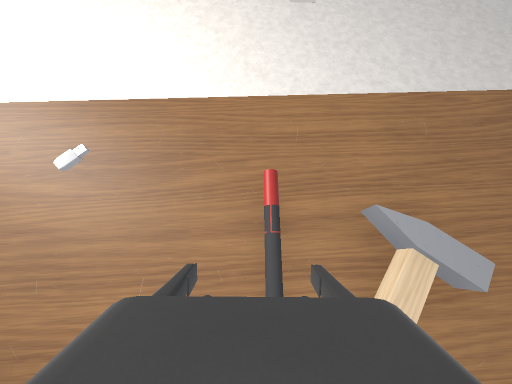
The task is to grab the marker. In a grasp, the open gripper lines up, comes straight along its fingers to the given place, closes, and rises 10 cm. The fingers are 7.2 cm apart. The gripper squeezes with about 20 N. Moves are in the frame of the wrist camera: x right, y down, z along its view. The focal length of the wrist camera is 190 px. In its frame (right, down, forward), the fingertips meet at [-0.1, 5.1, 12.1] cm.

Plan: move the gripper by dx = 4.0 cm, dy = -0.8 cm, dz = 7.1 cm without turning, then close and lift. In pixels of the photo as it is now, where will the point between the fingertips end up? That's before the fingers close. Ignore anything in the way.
[294, 234]

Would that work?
Yes
